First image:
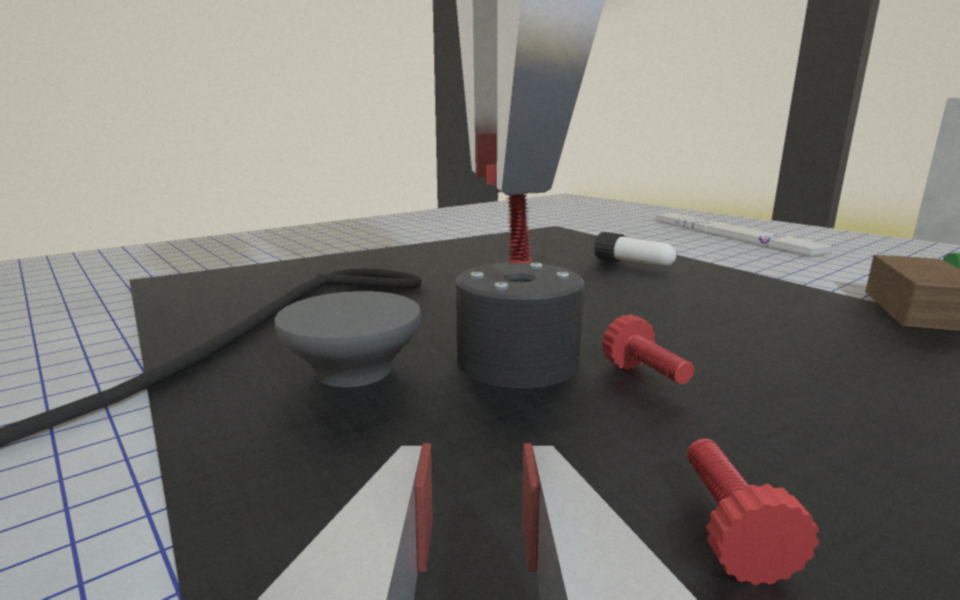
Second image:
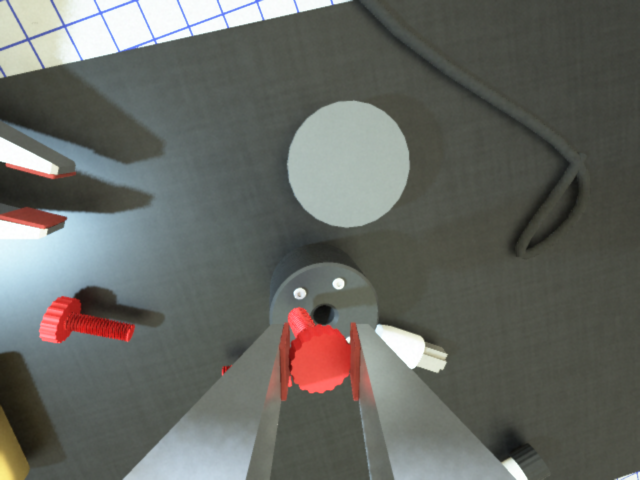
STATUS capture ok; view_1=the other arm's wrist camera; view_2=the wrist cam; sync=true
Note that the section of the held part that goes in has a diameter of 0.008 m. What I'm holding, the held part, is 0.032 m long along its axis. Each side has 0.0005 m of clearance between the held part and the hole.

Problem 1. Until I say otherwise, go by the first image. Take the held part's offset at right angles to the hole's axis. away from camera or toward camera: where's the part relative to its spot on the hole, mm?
toward camera, 12.4 mm
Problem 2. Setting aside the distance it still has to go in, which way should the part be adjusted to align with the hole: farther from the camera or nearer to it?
Farther
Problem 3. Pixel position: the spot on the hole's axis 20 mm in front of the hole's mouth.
[521, 222]
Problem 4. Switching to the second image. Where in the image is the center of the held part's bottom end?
[297, 316]
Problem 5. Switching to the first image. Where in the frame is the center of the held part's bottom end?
[520, 262]
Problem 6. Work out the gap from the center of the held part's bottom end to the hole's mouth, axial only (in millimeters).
8.7
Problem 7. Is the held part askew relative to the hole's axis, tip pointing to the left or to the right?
right
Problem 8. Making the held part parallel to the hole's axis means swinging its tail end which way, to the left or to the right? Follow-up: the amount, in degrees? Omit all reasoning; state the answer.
4° right
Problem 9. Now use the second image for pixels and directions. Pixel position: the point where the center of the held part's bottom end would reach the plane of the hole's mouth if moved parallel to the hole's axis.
[296, 307]
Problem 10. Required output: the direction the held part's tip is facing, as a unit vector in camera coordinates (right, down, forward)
[-0.29, -0.22, 0.93]
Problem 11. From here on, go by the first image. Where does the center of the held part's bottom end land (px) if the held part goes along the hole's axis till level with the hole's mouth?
[519, 287]
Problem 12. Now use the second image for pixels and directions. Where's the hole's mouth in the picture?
[324, 316]
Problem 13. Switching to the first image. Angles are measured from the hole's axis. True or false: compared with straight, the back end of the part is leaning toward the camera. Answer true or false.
false
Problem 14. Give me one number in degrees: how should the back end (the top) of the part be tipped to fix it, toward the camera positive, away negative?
+9°
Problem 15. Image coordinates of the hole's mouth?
[519, 277]
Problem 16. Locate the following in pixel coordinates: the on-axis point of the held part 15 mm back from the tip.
[518, 216]
